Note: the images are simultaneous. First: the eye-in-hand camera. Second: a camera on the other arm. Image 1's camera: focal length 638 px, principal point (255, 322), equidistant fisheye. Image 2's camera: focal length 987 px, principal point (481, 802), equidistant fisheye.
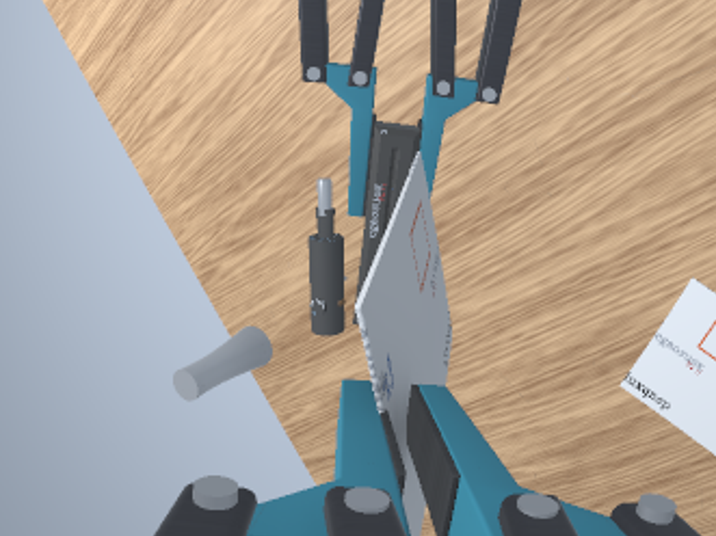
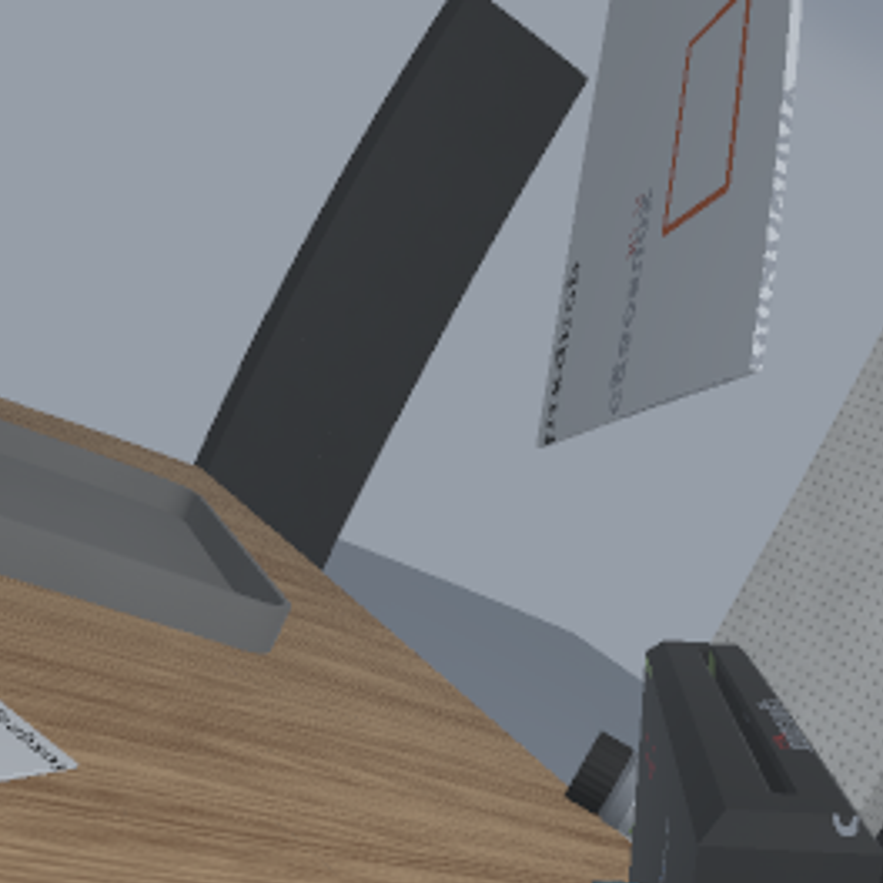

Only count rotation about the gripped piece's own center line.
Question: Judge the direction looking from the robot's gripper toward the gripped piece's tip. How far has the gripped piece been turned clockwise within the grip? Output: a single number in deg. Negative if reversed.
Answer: -18.0
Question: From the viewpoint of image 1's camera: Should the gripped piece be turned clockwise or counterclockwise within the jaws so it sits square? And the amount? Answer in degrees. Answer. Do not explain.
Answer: Clockwise, 18.0°
